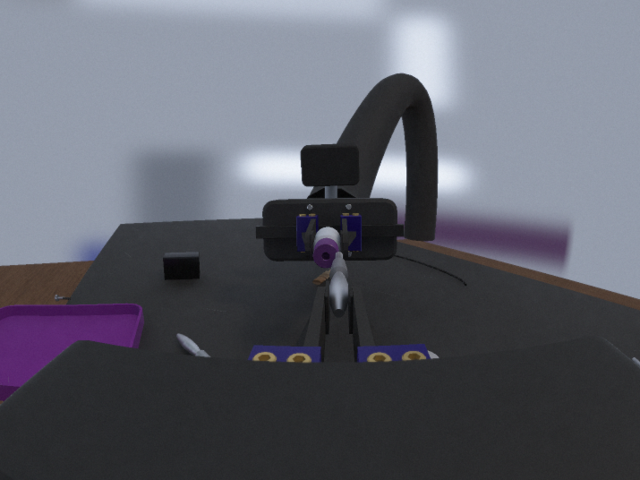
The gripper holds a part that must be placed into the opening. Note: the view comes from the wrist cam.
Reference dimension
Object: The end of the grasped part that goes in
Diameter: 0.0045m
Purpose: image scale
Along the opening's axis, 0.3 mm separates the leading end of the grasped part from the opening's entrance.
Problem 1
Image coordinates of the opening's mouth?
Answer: [325, 256]
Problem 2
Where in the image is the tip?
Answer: [338, 255]
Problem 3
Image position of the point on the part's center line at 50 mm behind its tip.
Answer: [338, 292]
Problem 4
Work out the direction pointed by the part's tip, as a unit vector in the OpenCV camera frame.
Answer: [0.03, -0.28, 0.96]
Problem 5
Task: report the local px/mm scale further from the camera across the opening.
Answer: 1.6
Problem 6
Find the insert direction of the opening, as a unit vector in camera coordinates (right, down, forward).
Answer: [0.03, -0.23, 0.97]
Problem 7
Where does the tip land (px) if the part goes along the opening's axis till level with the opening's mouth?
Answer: [338, 255]
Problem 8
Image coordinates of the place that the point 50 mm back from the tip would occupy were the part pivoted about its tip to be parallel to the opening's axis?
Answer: [339, 287]
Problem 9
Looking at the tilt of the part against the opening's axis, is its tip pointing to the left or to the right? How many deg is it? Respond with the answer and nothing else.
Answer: right, 0.1°
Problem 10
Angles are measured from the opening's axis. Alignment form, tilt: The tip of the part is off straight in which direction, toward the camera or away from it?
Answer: The tip is off straight by 2.8° toward the camera.
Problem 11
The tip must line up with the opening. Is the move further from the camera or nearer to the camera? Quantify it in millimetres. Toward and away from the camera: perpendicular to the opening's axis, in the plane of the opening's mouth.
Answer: further, 1.2 mm
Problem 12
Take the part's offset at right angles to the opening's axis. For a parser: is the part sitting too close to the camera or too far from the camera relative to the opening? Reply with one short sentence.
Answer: It is too close to the camera.
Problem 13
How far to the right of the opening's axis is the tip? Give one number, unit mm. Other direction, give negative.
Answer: 7.7
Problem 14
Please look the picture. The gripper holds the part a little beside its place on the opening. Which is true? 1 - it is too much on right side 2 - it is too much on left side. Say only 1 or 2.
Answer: 1
